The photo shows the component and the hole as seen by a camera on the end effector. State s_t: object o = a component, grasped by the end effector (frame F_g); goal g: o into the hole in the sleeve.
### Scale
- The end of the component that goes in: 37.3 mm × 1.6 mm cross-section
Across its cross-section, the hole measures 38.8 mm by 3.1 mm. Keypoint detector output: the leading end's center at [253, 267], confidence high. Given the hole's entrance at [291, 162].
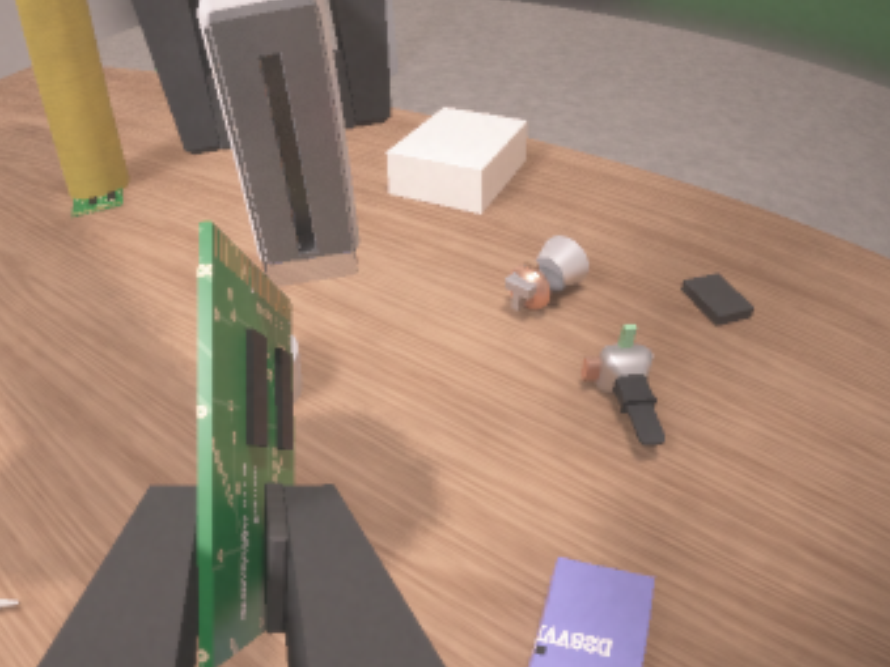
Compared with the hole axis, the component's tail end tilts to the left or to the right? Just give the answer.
Left
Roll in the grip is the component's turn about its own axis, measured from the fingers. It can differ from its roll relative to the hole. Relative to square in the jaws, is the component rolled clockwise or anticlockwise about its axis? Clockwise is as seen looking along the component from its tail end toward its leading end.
Anticlockwise
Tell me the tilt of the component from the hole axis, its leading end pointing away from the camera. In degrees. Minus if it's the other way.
-34
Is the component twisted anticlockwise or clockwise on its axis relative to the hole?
Anticlockwise
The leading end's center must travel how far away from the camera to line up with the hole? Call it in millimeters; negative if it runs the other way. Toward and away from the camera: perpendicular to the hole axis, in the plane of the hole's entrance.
-0.9
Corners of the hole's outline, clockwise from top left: [259, 58], [279, 54], [316, 250], [299, 253]
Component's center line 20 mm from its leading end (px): [255, 413]
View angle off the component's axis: 72°
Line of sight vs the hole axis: 30°
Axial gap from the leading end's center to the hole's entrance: 26.5 mm
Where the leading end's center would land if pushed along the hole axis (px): [250, 169]
